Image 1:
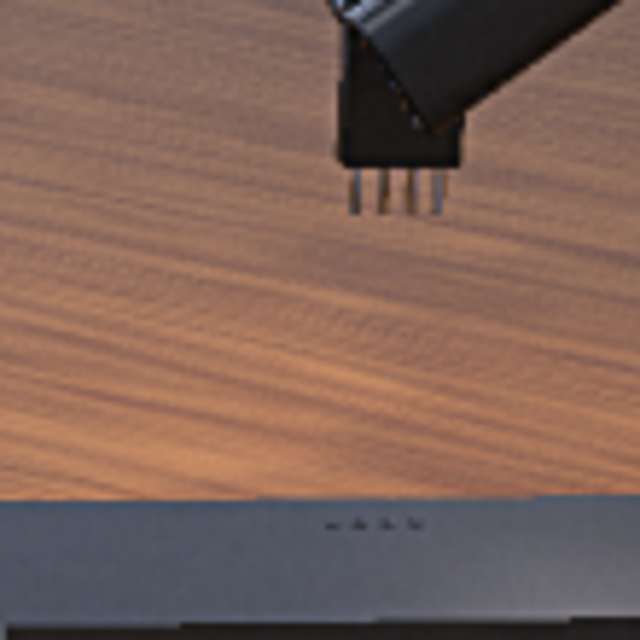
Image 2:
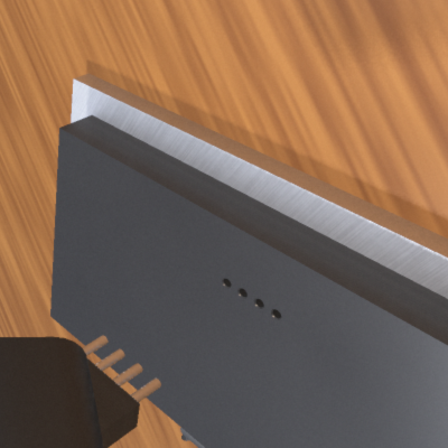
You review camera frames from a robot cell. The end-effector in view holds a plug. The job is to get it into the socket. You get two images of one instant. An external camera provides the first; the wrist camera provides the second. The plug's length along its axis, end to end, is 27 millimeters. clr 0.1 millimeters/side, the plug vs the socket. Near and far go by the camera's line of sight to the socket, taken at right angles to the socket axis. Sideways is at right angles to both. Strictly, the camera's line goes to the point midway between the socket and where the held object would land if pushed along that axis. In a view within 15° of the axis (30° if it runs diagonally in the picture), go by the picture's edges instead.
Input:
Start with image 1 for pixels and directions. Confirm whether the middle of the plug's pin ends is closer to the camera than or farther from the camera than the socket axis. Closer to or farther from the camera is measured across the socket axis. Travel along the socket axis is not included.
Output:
farther
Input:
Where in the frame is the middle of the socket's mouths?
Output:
(373, 523)
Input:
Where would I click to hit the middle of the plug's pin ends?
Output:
(395, 214)
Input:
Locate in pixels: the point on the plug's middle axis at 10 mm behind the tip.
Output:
(400, 133)
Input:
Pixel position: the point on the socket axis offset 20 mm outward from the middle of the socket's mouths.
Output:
(381, 365)
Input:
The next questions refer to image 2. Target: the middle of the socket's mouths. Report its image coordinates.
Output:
(250, 298)
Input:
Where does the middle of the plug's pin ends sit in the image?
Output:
(130, 360)
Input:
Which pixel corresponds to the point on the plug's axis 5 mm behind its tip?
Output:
(106, 376)
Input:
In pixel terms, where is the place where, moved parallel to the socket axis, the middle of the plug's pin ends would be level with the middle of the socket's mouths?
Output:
(276, 264)
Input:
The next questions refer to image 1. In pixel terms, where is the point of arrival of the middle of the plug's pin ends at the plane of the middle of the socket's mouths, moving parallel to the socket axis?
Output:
(381, 503)
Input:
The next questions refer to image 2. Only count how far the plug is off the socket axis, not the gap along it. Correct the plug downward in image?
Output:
Yes
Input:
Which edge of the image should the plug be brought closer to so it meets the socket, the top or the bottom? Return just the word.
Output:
bottom
